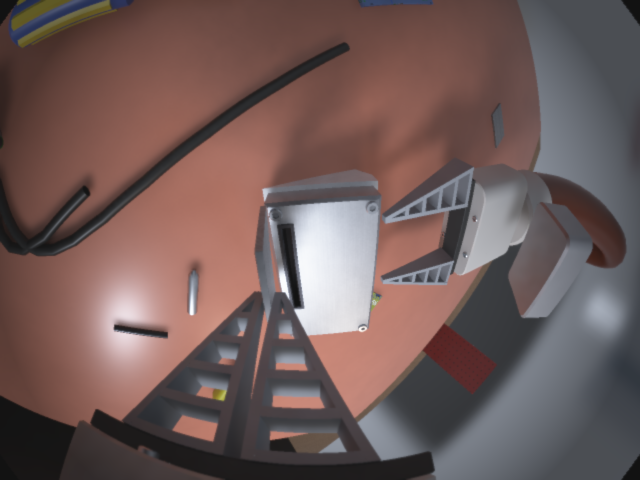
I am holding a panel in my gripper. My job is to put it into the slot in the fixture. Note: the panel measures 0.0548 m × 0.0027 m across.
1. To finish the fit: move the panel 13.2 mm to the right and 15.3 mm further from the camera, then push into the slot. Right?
Not yet. Tilt the panel's back end 6° to the left, pivoting on its leading end. Turn it 4° anticlockwise, as seen from its back end. Then make that move, and push it straight in.
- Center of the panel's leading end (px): [268, 257]
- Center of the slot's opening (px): [292, 272]
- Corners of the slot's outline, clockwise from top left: [282, 229], [289, 228], [300, 306], [294, 307]
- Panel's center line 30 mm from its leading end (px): [268, 299]
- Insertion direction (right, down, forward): [-0.07, -0.50, 0.86]
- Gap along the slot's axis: 9.2 mm
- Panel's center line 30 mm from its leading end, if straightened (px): [261, 299]
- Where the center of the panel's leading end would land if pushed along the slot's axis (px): [270, 247]
